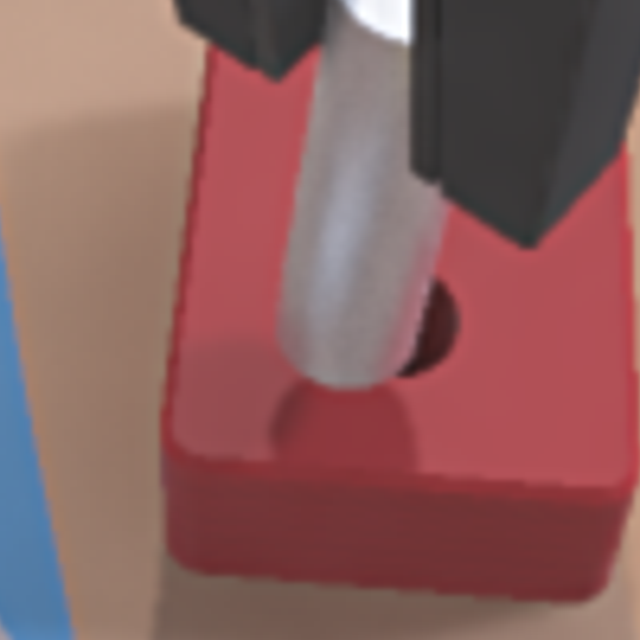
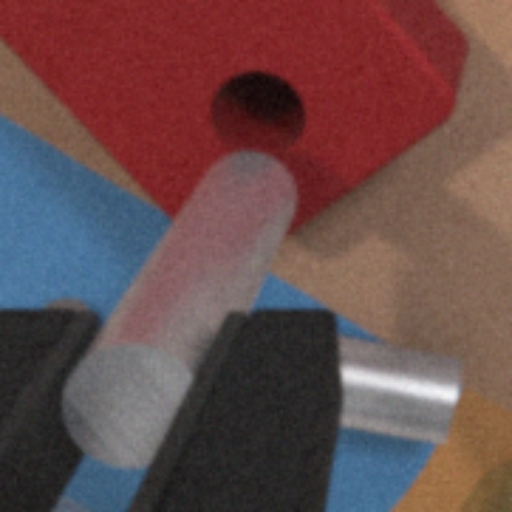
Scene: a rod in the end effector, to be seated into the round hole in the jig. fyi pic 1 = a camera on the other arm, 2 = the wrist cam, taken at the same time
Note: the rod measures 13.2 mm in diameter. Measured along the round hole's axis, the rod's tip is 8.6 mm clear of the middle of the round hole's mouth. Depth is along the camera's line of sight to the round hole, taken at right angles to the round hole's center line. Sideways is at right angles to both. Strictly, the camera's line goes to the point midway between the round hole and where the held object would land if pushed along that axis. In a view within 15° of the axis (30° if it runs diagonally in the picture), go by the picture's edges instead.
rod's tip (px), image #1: (344, 326)
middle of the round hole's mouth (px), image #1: (391, 318)
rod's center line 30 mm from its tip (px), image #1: (389, 122)
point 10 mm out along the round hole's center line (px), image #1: (397, 260)
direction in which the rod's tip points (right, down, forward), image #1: [-0.09, 0.69, 0.72]
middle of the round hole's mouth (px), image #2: (258, 115)
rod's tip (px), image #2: (248, 197)
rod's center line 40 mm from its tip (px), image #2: (156, 362)
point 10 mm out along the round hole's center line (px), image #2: (238, 146)
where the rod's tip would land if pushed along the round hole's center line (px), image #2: (264, 167)
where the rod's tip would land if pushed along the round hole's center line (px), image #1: (340, 375)
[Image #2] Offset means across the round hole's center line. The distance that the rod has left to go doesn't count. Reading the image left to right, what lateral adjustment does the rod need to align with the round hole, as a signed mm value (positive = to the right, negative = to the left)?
-4.6 mm
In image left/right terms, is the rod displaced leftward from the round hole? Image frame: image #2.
No
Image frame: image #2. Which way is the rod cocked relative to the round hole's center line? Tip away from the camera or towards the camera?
away
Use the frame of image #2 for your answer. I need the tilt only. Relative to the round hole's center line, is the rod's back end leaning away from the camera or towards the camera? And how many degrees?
towards, 5 degrees
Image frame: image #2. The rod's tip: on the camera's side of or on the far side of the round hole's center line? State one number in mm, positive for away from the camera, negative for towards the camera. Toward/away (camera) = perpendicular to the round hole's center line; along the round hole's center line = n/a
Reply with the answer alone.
+6.8
